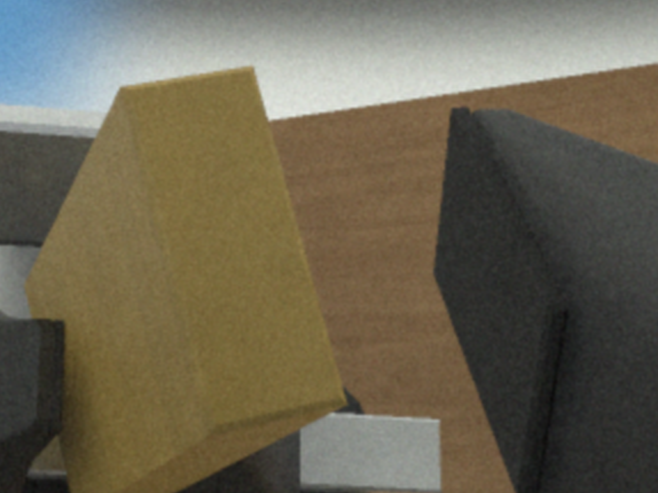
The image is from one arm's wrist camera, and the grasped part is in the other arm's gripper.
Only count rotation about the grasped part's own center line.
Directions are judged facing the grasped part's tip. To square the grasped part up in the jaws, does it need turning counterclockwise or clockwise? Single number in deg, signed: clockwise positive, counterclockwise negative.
15

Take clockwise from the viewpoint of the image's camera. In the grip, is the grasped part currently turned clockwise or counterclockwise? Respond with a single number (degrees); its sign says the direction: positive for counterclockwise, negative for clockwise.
15
